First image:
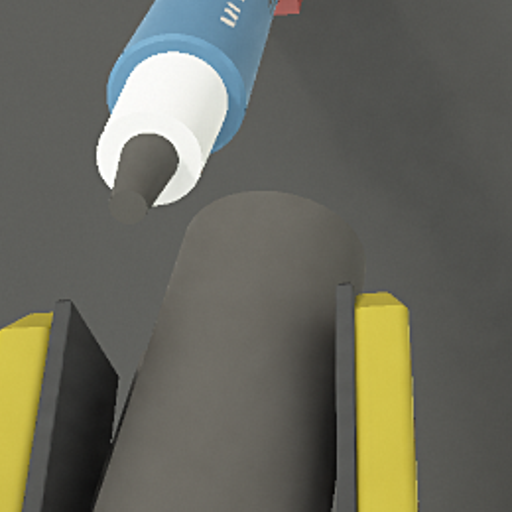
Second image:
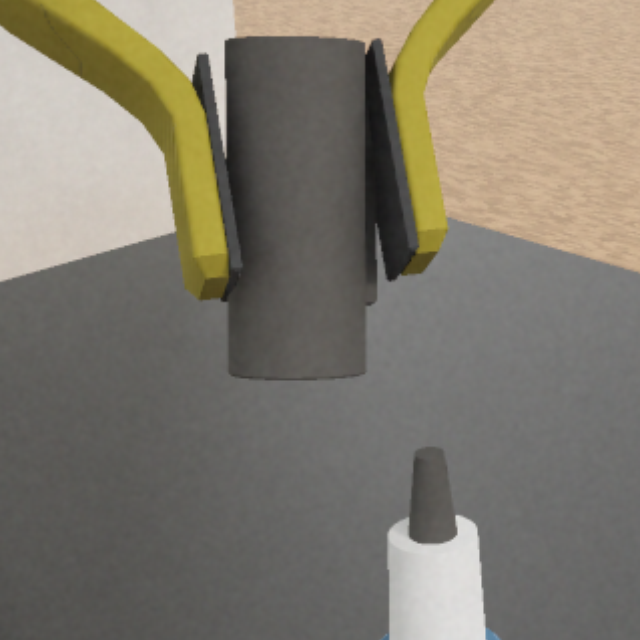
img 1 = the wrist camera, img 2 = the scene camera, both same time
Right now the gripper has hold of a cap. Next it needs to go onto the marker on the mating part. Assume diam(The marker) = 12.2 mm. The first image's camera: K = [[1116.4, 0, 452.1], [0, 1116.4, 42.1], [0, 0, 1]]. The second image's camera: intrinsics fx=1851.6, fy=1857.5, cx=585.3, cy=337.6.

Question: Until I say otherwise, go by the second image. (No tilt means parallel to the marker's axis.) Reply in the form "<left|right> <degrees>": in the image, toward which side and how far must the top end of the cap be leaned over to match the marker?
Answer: left 3
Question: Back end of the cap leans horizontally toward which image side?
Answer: Right
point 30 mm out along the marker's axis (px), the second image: (418, 215)
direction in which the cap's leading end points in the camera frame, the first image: [0.04, -0.58, 0.81]
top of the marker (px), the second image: (429, 453)
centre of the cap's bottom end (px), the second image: (297, 373)
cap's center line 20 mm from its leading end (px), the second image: (296, 199)
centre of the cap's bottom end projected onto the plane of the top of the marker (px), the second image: (305, 477)
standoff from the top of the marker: 13.1 mm
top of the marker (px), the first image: (128, 207)
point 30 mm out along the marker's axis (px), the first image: (38, 406)
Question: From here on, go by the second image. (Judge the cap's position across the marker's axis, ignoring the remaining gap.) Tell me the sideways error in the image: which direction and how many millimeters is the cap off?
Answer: Left, 14.8 mm
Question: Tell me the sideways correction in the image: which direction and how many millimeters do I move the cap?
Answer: Right, 14.8 mm
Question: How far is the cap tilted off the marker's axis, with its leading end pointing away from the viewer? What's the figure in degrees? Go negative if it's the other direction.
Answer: -17
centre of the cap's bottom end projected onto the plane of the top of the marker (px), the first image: (287, 185)
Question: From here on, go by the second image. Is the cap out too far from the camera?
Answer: No
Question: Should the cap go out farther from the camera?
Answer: Yes
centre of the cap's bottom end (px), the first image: (275, 255)
